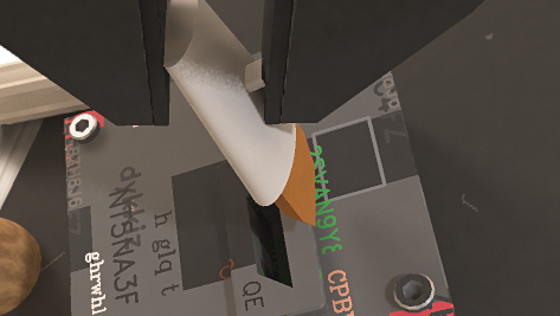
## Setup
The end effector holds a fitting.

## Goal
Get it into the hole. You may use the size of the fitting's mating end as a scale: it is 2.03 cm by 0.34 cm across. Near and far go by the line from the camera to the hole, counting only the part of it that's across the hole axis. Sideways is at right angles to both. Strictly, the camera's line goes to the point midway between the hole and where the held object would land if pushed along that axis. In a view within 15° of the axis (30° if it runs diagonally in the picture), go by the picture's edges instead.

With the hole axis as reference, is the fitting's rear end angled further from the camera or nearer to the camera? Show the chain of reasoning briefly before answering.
If it were straight, the fitting would be seen about 33° from end-on
It's seen about 47° from end-on
Its rear end leans 47 - 33 = 14° further from the camera, so its leading end points nearer to the camera
So: Further

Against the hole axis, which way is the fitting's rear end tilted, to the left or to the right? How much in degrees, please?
8° left

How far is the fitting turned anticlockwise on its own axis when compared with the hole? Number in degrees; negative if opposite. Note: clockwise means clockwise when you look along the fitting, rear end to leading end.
-6

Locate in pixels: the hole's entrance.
(266, 230)

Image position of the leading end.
(309, 197)

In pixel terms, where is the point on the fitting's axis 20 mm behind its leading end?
(253, 124)

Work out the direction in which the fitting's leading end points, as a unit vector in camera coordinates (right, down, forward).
[0.54, 0.48, 0.69]

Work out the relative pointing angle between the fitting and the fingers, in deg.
33

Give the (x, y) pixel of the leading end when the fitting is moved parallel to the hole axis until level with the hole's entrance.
(313, 206)

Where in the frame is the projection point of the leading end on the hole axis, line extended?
(261, 221)

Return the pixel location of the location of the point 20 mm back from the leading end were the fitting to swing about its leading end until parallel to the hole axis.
(279, 134)
